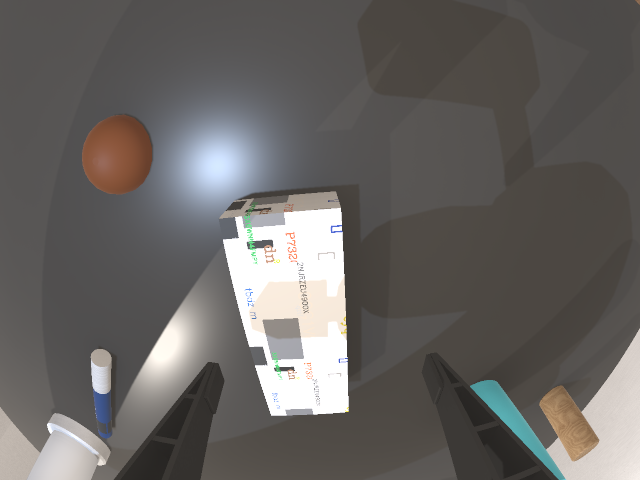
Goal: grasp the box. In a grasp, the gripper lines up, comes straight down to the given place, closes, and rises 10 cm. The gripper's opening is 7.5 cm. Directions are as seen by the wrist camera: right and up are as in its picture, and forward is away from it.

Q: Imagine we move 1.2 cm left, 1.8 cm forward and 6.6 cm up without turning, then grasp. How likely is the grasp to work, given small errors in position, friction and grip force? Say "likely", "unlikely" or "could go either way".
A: could go either way

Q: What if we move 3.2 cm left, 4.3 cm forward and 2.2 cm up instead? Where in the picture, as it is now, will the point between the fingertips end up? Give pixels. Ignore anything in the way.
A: (257, 291)

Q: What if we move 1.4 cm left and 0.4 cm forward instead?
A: (284, 367)

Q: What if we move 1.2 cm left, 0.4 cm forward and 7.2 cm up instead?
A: (289, 171)

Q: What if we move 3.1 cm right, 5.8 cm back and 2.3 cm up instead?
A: (502, 376)

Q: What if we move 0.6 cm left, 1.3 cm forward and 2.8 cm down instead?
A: (308, 415)

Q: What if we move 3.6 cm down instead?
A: (322, 448)

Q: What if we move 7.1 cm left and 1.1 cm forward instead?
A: (159, 349)
